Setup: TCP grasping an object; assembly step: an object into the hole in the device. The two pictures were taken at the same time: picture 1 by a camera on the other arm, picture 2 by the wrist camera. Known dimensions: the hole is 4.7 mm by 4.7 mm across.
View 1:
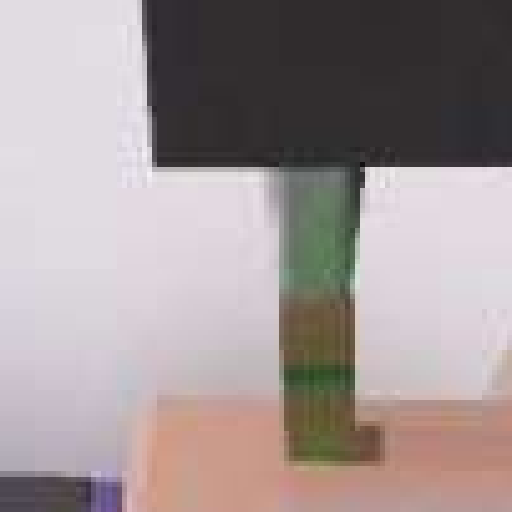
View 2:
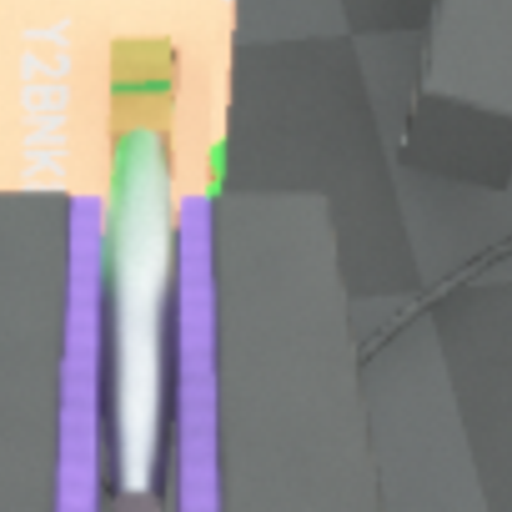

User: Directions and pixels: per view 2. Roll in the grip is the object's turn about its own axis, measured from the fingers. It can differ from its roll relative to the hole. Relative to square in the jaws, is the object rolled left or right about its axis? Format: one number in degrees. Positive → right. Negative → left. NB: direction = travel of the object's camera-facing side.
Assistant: -4
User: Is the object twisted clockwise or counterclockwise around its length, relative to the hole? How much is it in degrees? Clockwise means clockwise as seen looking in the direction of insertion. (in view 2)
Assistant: Counterclockwise, 6°
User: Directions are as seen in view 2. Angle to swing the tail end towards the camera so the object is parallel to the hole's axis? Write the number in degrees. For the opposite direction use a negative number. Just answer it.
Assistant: -3
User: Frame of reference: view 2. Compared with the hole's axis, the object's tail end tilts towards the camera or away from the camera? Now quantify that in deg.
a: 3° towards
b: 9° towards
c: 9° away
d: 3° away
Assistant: a
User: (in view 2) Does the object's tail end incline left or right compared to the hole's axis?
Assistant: Left
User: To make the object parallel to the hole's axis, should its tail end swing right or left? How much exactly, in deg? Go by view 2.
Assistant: Right, 8°
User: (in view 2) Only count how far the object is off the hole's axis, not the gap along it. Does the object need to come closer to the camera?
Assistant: No.
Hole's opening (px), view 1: (344, 442)
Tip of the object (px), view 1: (318, 439)
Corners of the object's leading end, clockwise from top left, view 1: (281, 419), (349, 414), (355, 459), (286, 464)
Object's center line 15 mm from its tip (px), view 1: (314, 244)
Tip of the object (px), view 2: (142, 61)
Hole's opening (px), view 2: (146, 76)
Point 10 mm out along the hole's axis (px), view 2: (165, 154)
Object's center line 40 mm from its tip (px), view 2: (138, 412)
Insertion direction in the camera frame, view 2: [-0.16, -0.56, 0.81]
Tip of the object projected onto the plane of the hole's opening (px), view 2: (141, 57)
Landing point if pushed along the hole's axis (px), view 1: (318, 445)
